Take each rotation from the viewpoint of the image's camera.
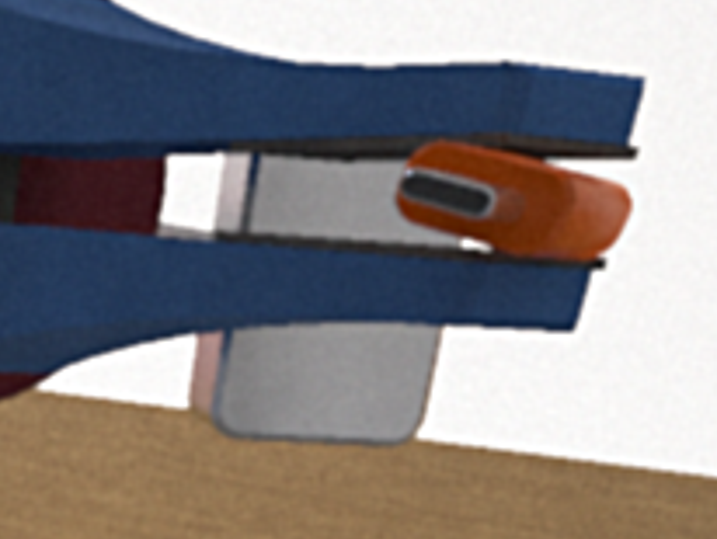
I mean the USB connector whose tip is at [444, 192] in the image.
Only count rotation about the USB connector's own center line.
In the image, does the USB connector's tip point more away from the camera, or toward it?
toward
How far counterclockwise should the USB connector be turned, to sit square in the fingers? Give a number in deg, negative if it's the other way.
12
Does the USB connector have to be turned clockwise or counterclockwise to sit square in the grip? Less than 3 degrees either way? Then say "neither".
counterclockwise
